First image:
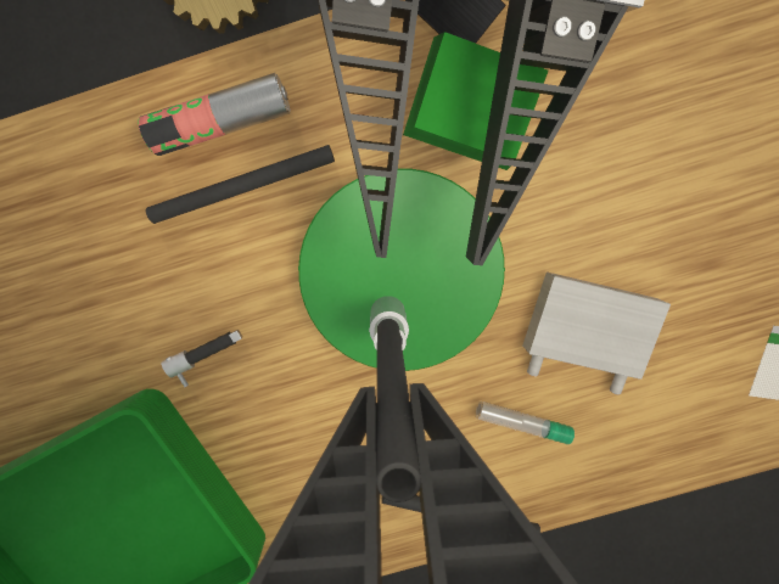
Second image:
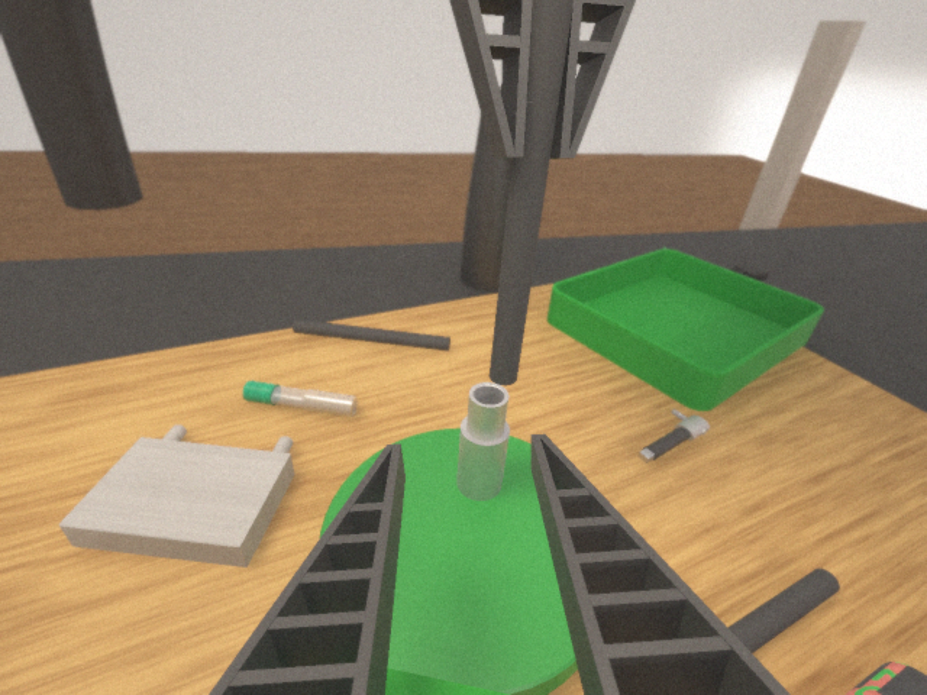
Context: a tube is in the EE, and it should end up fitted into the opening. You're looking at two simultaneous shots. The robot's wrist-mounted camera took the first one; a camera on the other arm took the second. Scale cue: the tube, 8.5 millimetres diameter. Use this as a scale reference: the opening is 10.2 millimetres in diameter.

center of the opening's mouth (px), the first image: (390, 341)
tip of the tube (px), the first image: (388, 329)
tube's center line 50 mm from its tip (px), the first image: (392, 385)
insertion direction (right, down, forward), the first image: [-0.02, -0.23, 0.97]
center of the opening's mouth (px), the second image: (489, 394)
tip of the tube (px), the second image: (503, 376)
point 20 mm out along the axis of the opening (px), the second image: (494, 344)
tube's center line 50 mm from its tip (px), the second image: (524, 211)
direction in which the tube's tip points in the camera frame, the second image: [-0.06, 0.83, 0.55]
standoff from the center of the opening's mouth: 14.9 mm
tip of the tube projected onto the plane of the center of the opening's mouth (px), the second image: (498, 414)
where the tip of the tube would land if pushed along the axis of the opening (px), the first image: (387, 318)
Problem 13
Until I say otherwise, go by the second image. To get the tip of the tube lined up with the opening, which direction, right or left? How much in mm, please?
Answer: left, 3.8 mm
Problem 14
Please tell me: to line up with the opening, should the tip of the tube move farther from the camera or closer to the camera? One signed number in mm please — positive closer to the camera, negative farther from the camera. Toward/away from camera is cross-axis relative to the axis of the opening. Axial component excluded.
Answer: -9.5
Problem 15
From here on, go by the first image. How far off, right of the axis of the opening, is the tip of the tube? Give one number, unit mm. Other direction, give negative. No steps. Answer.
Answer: -0.3
